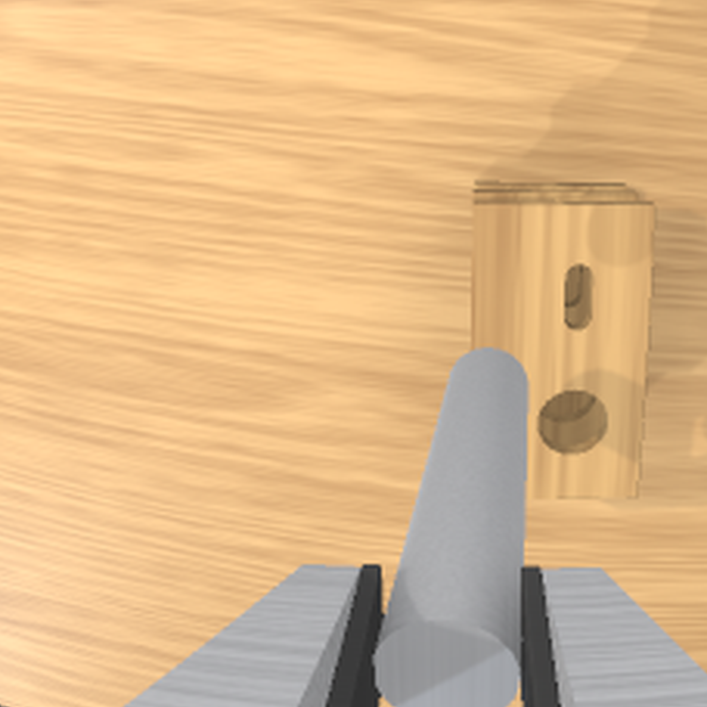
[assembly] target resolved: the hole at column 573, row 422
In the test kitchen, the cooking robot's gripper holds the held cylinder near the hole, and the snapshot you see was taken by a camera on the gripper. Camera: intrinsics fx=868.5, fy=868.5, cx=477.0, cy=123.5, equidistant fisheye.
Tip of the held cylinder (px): (488,384)
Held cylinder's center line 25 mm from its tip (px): (480,441)
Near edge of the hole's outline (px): (567,390)
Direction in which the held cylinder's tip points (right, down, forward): [0.06, -0.08, 0.99]
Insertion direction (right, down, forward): [0.00, -0.04, 1.00]
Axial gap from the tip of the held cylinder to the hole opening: 21 mm
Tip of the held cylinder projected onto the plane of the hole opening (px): (487,351)
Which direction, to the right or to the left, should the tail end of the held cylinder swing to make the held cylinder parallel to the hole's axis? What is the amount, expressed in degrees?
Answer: Right, 4°
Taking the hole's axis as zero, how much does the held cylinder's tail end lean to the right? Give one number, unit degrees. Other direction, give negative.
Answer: -4
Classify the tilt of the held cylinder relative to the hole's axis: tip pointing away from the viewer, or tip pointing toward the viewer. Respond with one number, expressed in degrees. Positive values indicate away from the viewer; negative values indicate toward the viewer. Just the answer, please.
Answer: -1
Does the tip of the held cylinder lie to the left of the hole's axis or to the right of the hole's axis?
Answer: Left
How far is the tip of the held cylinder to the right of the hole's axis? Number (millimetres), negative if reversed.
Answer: -15
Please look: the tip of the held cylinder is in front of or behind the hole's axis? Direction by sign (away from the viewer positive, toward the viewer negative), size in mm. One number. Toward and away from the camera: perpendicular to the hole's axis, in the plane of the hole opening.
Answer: -20
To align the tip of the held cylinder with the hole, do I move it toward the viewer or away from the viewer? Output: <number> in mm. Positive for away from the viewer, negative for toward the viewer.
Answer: 20
